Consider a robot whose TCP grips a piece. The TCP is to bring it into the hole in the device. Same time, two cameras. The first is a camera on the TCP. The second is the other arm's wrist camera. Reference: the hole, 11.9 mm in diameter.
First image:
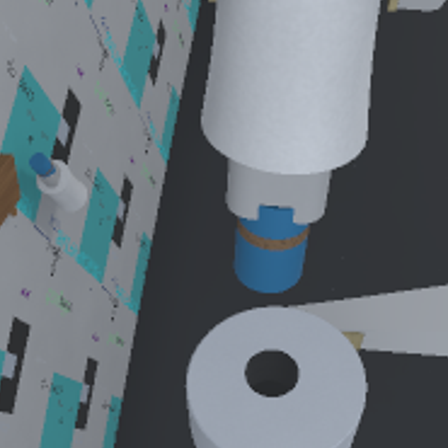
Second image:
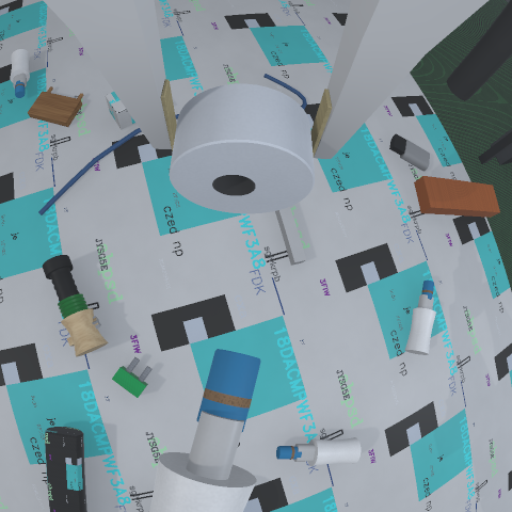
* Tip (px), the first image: (267, 269)
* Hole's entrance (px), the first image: (272, 373)
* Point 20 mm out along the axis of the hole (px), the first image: (276, 325)
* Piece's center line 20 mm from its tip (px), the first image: (278, 175)
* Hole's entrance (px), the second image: (233, 185)
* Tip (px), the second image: (238, 354)
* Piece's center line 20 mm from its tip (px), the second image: (217, 432)
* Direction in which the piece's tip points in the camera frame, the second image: [0.25, -0.90, 0.35]
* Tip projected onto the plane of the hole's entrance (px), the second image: (247, 190)
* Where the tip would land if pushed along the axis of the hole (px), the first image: (260, 387)
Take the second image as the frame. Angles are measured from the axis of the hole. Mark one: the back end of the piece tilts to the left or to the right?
left
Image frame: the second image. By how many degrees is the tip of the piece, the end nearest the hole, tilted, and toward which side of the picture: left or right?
10° to the right
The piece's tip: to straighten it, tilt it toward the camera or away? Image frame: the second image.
Toward, by 3°.
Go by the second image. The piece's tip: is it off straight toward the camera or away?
Away, by 3°.
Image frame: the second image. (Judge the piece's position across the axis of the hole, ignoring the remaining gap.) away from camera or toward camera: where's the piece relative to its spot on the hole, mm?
away from camera, 2 mm
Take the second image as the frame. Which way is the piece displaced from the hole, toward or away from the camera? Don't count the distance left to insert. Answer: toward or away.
away
